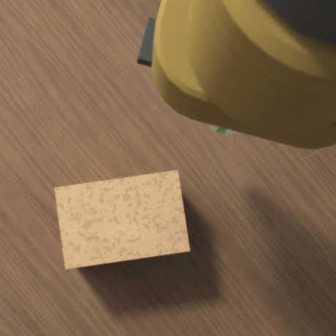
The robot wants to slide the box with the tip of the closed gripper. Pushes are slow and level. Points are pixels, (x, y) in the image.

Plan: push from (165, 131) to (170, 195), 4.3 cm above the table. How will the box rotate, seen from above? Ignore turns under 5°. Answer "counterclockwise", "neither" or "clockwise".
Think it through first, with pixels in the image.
In the image, it goes mostly down.
The center of mass is at (123, 221).
The push's line passes right of the center of mass.
Pushing down, right of the center of mass, turns it clockwise.
Answer: clockwise
